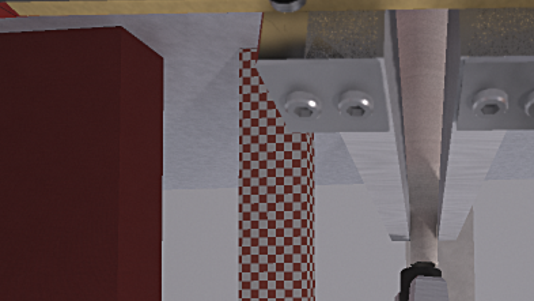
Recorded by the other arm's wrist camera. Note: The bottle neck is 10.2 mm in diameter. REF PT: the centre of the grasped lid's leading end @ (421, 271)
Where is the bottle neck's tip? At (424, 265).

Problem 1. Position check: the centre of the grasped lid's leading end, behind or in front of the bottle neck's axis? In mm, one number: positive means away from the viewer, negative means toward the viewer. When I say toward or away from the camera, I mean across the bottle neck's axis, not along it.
-1.0

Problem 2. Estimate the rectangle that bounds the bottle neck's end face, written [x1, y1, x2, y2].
[410, 261, 437, 269]

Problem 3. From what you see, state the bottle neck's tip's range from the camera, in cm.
16.0 cm

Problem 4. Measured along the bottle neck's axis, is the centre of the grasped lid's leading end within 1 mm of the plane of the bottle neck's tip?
no

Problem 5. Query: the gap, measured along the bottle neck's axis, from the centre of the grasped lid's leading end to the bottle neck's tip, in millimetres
2.6 mm

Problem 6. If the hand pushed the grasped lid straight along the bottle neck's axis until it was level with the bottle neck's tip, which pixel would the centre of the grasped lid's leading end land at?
(420, 264)

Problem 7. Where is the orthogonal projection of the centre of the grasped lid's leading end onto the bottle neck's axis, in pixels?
(424, 272)
